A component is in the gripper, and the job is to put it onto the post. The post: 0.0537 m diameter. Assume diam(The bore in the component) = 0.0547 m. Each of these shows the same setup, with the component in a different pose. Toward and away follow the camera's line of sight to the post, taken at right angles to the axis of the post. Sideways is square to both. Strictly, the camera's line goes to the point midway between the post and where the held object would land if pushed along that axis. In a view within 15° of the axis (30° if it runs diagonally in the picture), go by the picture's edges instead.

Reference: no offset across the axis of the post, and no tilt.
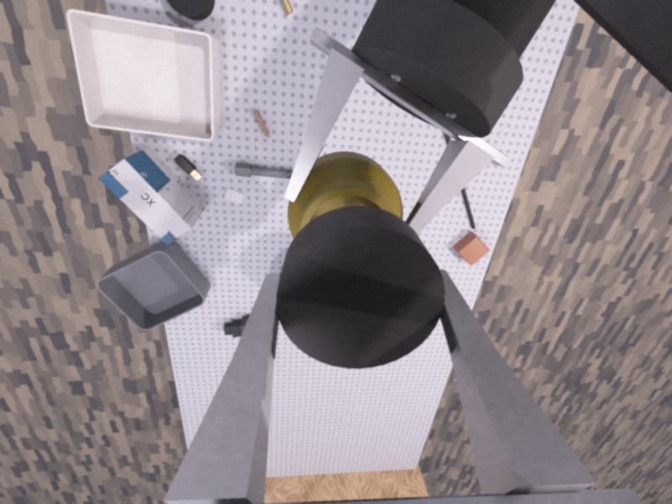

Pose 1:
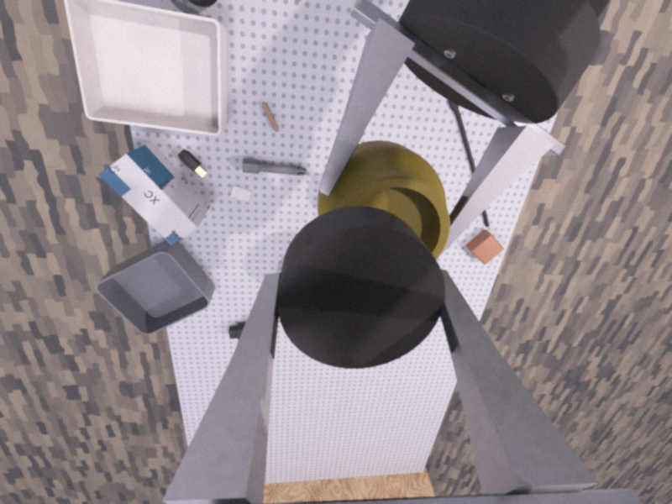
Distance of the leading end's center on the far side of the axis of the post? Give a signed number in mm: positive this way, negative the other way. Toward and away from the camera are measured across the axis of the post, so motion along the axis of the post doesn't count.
+0.8
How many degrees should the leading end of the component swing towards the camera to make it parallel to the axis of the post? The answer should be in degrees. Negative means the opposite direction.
-0.9
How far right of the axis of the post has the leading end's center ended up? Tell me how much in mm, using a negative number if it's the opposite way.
-21.9
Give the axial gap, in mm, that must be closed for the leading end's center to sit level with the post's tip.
22.9 mm

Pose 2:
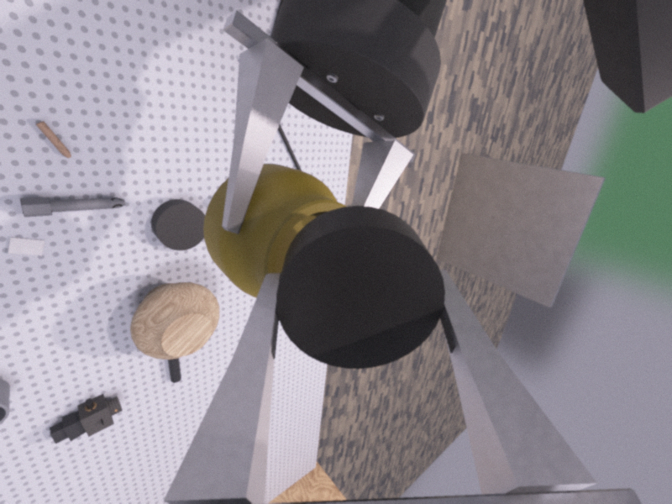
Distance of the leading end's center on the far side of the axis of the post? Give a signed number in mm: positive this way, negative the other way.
+2.2
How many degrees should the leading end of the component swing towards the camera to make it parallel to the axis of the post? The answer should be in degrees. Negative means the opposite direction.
+27.2
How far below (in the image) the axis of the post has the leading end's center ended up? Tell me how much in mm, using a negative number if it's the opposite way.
-2.0
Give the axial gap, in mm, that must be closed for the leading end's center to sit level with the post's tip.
21.8 mm

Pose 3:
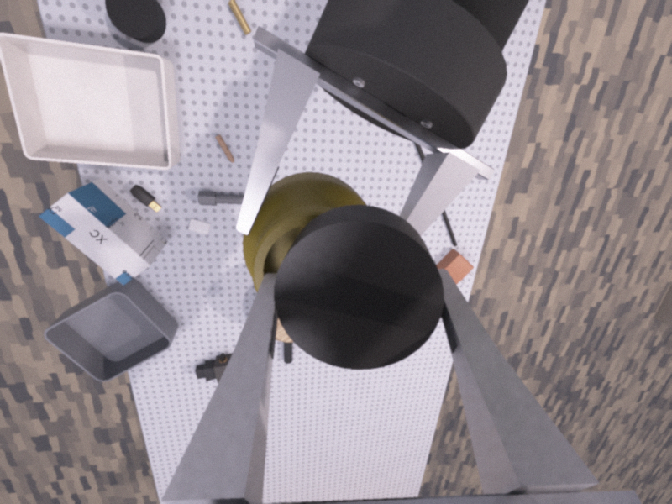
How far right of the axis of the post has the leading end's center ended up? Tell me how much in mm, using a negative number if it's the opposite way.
+17.1
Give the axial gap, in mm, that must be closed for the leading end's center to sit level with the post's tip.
6.9 mm

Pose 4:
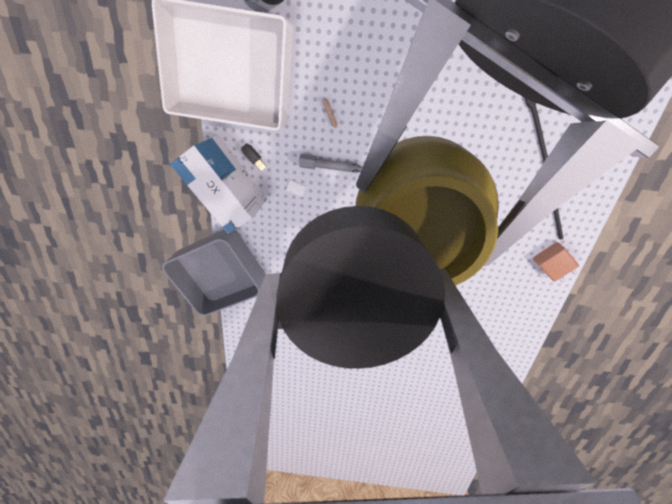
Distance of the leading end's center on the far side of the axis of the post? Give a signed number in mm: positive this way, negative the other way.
+9.7
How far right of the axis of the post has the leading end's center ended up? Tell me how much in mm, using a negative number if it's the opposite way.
-30.8
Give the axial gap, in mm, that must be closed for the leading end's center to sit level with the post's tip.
14.6 mm

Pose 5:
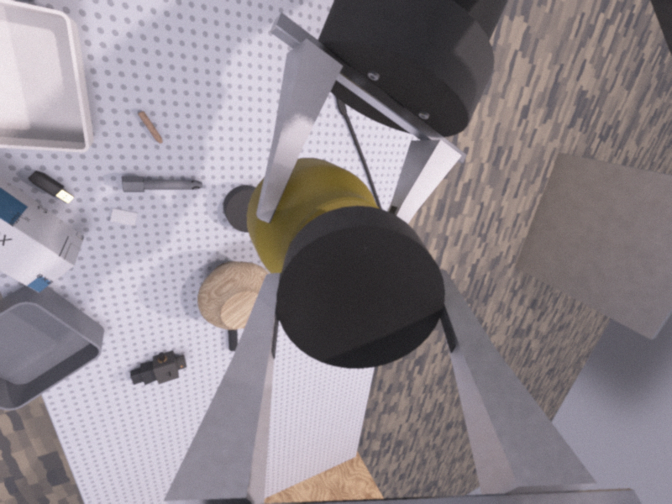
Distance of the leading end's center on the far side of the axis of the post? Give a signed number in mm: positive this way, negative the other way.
-2.5
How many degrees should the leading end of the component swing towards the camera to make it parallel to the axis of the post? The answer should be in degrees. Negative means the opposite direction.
+14.1
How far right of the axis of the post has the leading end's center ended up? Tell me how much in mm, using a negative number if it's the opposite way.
-2.6
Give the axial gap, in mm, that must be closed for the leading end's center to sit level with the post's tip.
20.1 mm

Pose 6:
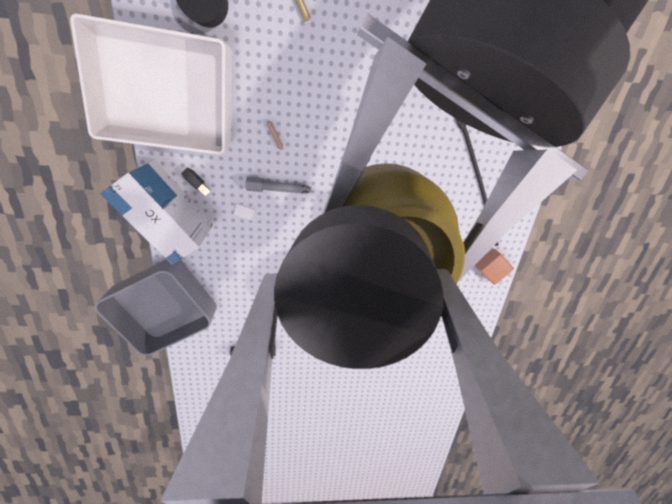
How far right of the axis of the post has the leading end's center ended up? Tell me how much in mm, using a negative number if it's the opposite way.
-18.7
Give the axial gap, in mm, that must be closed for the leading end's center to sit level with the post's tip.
5.7 mm

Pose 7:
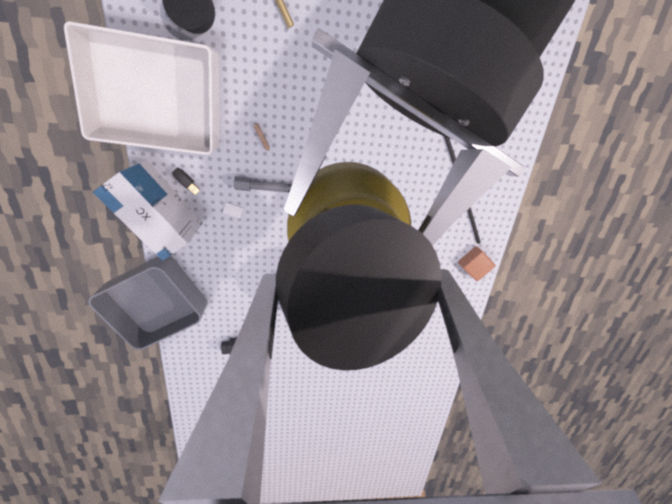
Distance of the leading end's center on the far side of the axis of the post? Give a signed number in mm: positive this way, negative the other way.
-0.8
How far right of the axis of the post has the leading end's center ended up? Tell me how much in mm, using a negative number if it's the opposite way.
-4.5
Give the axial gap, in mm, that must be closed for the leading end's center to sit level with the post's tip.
23.6 mm
